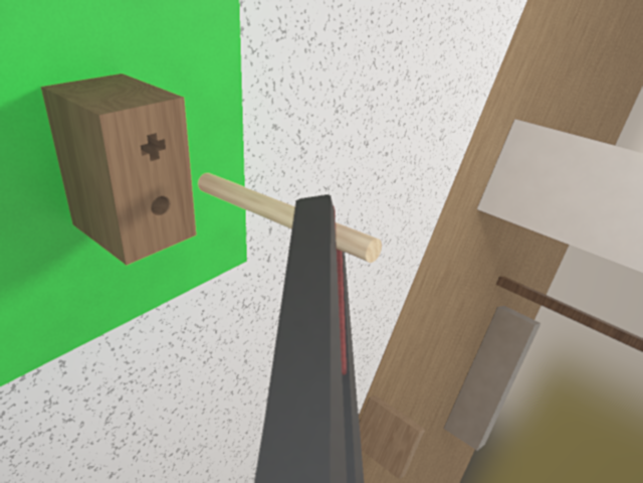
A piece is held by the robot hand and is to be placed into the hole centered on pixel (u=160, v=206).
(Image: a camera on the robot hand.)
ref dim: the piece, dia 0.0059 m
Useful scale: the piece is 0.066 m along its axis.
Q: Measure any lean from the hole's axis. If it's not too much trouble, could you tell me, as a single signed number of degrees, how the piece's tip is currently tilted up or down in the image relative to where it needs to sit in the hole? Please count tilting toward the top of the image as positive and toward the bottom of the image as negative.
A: -2.9°
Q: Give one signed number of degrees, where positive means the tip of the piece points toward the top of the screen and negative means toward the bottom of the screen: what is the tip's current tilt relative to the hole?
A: -2.9
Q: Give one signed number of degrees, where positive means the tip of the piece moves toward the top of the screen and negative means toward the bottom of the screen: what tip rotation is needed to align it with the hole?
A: 2.9
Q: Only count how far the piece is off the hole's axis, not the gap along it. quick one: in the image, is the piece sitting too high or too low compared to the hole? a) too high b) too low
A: a
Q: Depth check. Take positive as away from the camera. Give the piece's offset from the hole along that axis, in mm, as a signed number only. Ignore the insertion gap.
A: +3.2
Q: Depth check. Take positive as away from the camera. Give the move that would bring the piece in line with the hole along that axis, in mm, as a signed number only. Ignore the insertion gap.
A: -3.2
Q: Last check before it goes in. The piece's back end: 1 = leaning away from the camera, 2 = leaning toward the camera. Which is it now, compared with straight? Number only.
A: 2
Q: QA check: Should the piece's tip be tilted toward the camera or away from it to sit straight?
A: The tip should be tilted 5.2° toward the camera.
